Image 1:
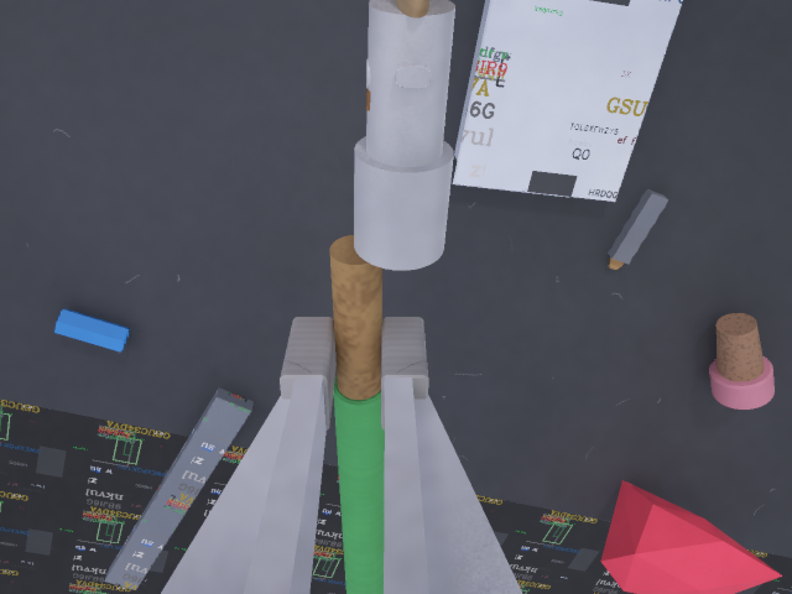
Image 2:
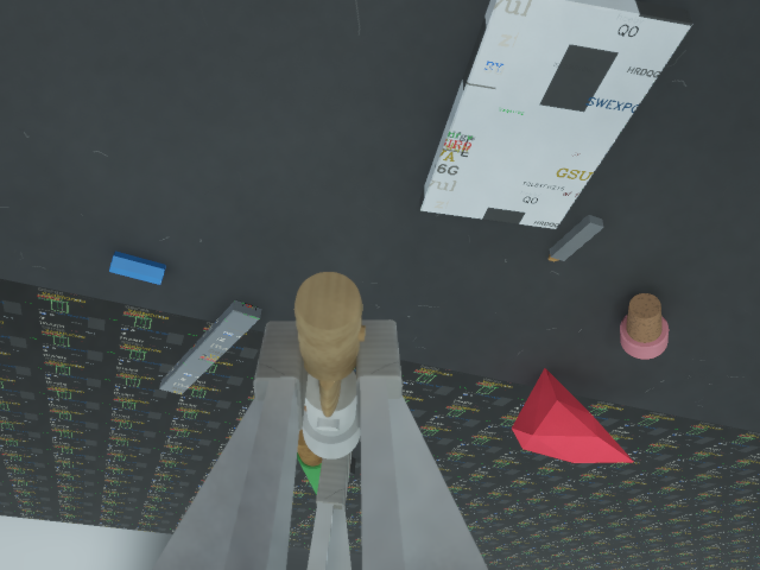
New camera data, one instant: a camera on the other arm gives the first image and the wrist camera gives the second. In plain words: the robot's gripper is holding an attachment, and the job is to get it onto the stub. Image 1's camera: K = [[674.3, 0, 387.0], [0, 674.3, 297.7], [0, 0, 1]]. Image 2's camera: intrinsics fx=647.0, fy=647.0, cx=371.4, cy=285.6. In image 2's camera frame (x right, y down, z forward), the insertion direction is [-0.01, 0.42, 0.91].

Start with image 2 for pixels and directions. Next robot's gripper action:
Swing the attachment's tail end 2° down in the image, pivoting on its leading end. Shift the attachment 8.4 mm left. Then push it straight on.
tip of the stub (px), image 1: (356, 249)
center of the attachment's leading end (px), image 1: (398, 245)
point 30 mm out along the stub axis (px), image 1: (351, 102)
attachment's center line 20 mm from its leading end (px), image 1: (404, 151)
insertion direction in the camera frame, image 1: [-0.01, 0.78, 0.63]
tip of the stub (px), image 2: (305, 429)
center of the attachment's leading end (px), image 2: (332, 430)
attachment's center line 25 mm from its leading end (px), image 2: (331, 407)
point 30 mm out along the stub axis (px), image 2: (296, 405)
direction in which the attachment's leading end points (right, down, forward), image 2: [-0.05, 0.45, 0.89]
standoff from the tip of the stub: 0.6 mm
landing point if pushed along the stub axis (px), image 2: (332, 430)
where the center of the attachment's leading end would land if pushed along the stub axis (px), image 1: (398, 248)

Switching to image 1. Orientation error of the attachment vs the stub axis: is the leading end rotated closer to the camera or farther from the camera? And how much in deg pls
2° closer
